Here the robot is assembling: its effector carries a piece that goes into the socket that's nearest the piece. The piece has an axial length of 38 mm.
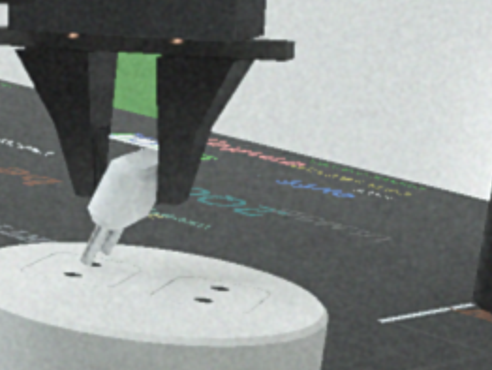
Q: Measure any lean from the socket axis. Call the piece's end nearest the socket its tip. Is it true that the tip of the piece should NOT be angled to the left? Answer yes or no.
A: yes
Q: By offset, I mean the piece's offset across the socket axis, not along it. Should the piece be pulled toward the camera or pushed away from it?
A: pulled
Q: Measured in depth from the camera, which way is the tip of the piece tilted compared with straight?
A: Away from the camera
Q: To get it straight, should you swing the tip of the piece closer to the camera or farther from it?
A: closer
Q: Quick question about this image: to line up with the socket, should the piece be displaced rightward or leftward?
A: It should be displaced leftward.
